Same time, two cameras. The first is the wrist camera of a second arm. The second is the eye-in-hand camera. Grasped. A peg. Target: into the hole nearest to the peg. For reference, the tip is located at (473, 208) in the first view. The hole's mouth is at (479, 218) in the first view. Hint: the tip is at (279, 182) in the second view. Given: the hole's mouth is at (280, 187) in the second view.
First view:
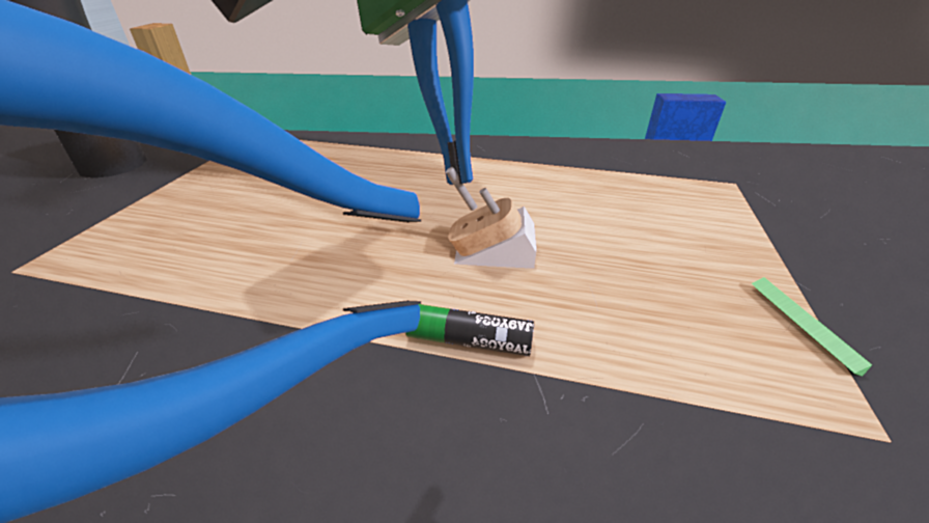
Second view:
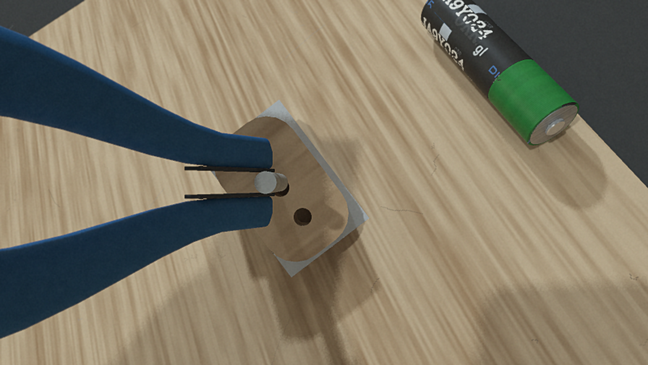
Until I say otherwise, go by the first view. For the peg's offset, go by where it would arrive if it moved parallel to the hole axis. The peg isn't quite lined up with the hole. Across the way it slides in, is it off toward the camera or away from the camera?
toward
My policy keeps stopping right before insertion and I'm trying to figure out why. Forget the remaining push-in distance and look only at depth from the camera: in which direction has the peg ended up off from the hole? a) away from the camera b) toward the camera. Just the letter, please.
b
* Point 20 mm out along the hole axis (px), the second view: (272, 188)
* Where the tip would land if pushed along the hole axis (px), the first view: (481, 219)
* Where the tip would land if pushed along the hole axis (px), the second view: (282, 182)
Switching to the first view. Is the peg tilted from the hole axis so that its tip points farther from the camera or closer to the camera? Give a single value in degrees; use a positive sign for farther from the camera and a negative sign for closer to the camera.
0
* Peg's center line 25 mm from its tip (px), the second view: (267, 182)
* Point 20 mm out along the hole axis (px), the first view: (464, 194)
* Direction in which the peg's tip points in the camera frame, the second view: [0.02, 0.00, 1.00]
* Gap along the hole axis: 9 mm
